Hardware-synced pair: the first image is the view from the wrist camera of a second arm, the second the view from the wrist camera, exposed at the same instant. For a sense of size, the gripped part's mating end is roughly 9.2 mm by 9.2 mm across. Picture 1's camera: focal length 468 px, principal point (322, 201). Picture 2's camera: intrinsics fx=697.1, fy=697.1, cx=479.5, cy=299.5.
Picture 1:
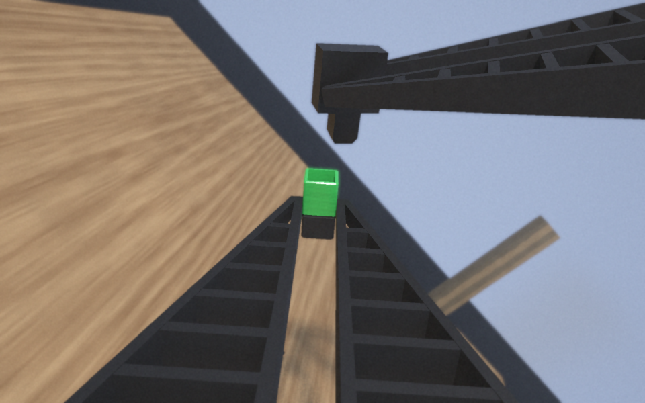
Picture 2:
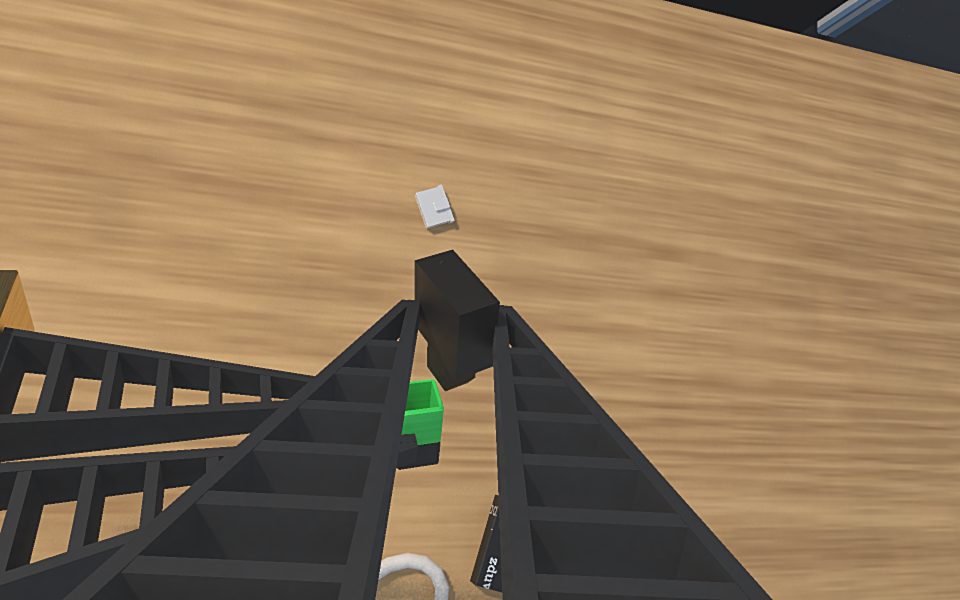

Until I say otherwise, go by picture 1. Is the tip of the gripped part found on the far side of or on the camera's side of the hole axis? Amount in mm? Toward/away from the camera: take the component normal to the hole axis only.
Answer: Far side, 6.9 mm

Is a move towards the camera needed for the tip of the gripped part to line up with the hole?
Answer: Yes

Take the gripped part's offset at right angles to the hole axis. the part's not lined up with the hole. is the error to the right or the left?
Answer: to the right

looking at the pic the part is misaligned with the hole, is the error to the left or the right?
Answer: to the right

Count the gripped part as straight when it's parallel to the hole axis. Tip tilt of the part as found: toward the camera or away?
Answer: As found, the tip is tilted 3° away from the camera.

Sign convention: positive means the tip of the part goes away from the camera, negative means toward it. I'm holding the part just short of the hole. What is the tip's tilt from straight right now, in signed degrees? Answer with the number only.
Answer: 3

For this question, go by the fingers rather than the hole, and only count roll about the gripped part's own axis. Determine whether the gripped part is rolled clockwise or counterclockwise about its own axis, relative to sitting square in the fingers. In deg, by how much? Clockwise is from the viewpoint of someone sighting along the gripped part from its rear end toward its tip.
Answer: Counterclockwise, 31°

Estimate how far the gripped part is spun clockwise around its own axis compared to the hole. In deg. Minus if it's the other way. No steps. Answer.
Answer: -15

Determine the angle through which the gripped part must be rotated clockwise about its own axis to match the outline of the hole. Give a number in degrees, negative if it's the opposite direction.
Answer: +15

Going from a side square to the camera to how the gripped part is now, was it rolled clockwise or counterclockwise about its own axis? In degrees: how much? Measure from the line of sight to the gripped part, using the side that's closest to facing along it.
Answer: Counterclockwise, 18°
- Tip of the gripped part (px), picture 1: (340, 140)
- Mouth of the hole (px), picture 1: (321, 175)
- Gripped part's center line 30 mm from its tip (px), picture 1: (350, 56)
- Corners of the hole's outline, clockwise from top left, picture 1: (308, 169), (335, 170), (335, 182), (307, 180)
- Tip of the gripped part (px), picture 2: (450, 378)
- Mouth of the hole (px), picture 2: (418, 395)
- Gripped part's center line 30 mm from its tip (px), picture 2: (455, 289)
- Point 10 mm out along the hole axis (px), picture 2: (420, 369)
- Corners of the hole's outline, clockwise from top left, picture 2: (397, 385), (431, 381), (439, 406), (403, 411)
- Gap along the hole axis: 11.4 mm
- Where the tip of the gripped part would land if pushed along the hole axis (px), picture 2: (447, 409)
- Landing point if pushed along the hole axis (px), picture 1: (338, 169)

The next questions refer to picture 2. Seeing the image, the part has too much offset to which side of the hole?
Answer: The right

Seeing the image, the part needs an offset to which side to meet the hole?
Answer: The left

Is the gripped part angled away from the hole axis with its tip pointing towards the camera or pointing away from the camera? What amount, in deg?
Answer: Away, 2°
